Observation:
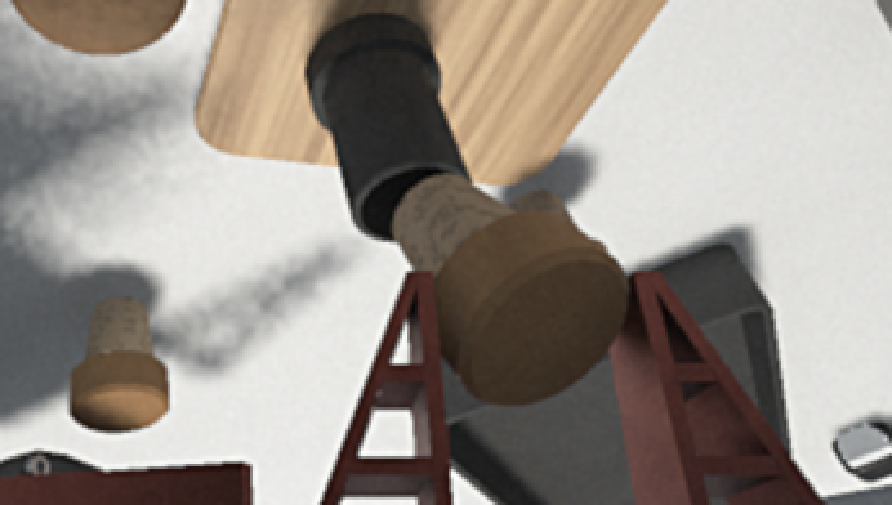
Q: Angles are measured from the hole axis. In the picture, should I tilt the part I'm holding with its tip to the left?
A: No

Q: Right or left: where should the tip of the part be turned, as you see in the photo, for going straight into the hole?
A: right

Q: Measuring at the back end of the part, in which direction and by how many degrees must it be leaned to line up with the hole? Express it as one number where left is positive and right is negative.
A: +17°

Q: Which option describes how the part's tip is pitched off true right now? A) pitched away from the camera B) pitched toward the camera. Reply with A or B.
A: A

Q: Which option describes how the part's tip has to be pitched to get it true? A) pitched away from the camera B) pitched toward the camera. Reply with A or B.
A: B

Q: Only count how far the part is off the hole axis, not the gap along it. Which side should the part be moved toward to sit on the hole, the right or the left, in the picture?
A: left

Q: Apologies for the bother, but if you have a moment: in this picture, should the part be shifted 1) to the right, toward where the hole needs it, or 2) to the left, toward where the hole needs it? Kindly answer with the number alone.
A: 2

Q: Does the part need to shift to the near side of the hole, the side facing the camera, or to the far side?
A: far

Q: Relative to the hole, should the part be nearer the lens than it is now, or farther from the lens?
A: Farther

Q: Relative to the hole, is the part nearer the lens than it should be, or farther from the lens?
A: Nearer
